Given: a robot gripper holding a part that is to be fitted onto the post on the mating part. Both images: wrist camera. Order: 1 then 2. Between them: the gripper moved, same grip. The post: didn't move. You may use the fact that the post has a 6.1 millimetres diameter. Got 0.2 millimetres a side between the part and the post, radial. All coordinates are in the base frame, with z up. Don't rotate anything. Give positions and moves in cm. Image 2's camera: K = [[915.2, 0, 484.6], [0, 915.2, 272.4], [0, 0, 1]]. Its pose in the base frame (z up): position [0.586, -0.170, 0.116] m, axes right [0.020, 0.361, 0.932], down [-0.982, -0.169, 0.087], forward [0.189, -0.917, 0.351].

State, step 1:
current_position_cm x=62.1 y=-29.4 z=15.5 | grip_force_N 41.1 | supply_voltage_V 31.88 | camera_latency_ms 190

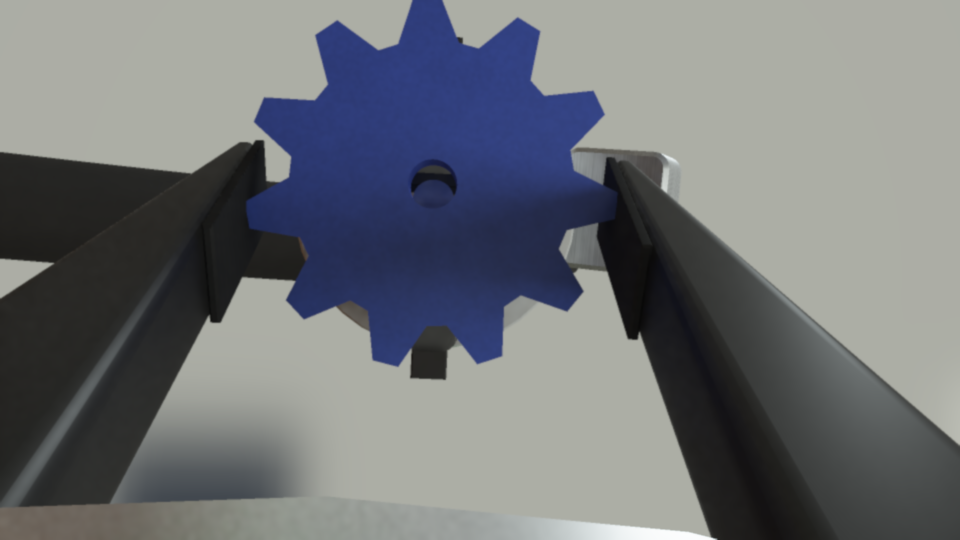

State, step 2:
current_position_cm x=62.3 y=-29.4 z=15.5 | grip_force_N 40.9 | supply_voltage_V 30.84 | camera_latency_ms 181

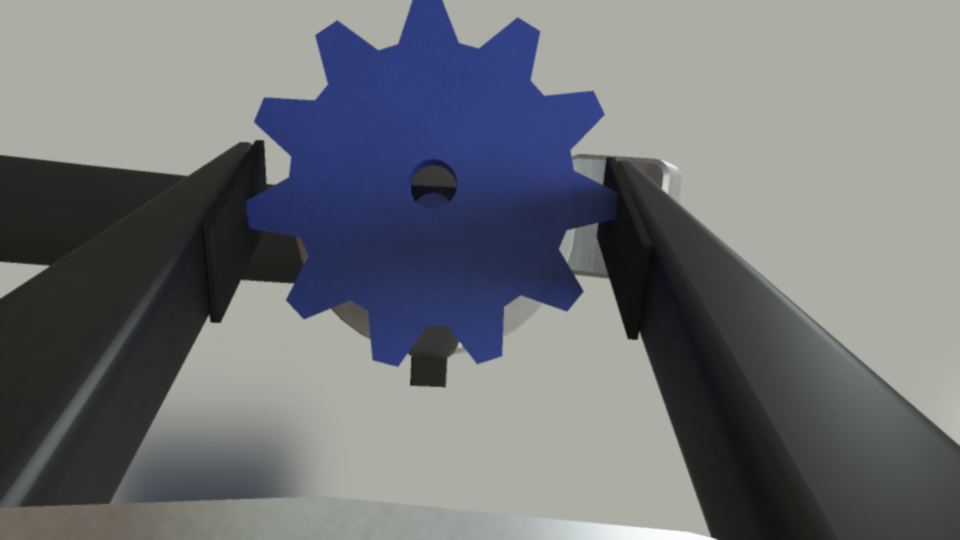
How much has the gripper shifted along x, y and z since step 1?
x=0.2 y=0.0 z=0.0
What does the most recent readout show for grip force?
40.9 N
